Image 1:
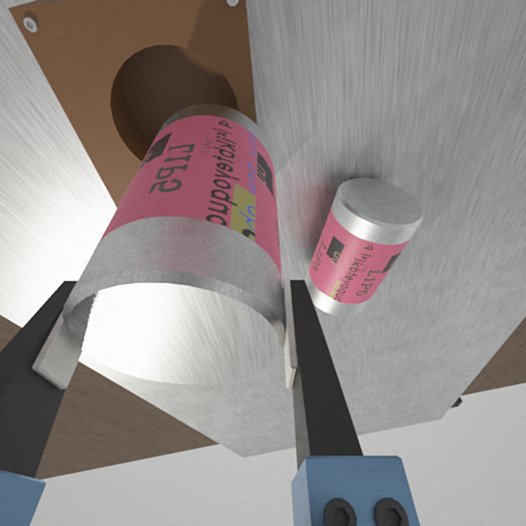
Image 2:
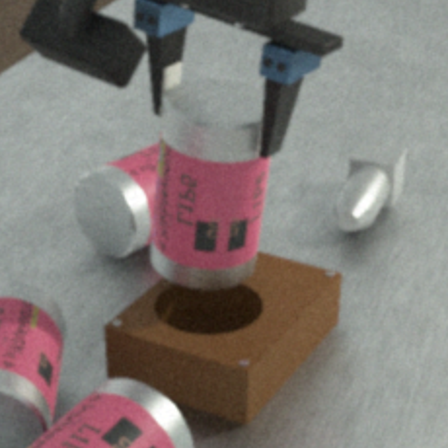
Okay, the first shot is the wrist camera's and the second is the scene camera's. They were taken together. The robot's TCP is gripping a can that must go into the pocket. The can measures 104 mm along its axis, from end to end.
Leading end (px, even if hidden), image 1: (215, 165)
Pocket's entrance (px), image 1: (178, 121)
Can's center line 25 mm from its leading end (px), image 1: (210, 192)
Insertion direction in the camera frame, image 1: [-0.12, -0.73, 0.68]
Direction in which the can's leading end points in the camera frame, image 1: [0.00, -0.74, 0.68]
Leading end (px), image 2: (202, 262)
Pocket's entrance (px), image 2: (208, 305)
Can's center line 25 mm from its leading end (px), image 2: (206, 226)
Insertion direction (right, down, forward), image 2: [-0.01, 0.84, 0.54]
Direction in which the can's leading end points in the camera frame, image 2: [-0.11, 0.80, 0.58]
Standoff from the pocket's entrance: 15 mm
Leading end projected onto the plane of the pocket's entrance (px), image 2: (202, 284)
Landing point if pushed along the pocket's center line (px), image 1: (215, 152)
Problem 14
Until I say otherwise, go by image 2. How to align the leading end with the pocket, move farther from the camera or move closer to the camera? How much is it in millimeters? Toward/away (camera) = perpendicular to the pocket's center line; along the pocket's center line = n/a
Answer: 24 mm closer
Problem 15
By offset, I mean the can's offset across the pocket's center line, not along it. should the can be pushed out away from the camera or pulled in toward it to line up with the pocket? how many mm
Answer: pulled in toward the camera, 24 mm
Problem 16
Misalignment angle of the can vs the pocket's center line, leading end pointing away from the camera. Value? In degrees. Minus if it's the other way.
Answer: 3.5
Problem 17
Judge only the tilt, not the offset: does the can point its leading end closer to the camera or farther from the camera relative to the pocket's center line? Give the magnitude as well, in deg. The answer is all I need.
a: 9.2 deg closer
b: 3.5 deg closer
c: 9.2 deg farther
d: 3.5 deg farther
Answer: d
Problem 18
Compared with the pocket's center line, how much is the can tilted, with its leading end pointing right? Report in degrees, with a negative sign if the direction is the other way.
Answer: -5.8
